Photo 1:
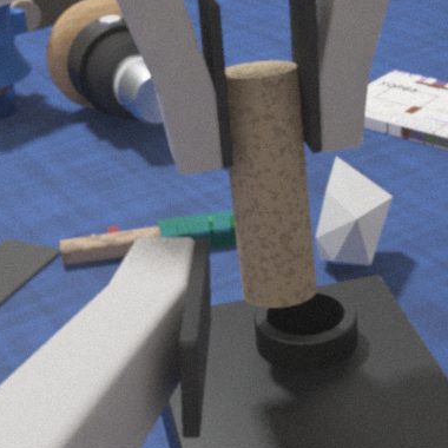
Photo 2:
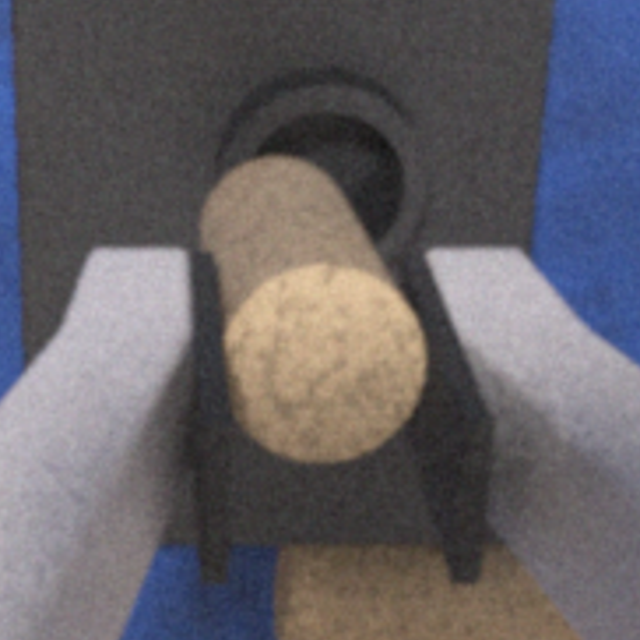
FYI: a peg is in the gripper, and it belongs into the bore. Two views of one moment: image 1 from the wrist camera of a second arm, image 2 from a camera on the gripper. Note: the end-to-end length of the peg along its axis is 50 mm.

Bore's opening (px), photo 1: (305, 313)
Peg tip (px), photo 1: (280, 292)
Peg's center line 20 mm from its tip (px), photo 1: (271, 207)
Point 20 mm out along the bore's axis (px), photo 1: (301, 237)
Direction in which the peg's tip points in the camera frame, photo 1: [0.10, 0.92, 0.39]
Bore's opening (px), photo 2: (324, 189)
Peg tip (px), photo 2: (275, 232)
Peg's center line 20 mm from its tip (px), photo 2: (291, 276)
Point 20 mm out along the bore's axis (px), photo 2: (344, 257)
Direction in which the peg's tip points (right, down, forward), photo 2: [0.00, -0.26, 0.96]
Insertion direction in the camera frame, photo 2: [0.00, -0.41, 0.91]
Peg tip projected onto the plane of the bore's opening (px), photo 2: (270, 206)
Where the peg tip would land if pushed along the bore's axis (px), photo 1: (282, 322)
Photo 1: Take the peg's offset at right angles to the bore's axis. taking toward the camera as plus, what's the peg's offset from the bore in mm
+3.3 mm
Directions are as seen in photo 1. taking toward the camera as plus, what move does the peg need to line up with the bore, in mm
-3.3 mm
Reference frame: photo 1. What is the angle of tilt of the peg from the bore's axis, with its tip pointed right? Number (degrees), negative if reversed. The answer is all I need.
2.0
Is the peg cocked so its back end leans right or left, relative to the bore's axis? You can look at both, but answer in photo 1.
Left
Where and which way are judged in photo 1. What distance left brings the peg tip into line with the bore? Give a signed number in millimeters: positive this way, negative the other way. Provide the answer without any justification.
-5.5
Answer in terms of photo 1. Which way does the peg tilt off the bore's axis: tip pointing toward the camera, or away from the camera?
Toward
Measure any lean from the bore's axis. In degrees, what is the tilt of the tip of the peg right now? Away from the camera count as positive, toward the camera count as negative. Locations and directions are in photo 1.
-8.7°
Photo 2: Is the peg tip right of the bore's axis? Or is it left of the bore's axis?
Left
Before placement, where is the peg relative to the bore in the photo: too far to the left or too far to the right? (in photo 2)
It's too far to the left.
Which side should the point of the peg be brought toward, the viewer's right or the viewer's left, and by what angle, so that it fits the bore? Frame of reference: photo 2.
The viewer's right, 2.3°
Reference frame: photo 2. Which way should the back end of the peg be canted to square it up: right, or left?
It should be canted left.
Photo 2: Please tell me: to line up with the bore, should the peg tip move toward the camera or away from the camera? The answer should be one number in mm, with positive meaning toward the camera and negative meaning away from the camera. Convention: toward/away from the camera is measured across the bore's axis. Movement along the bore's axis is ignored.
0.3
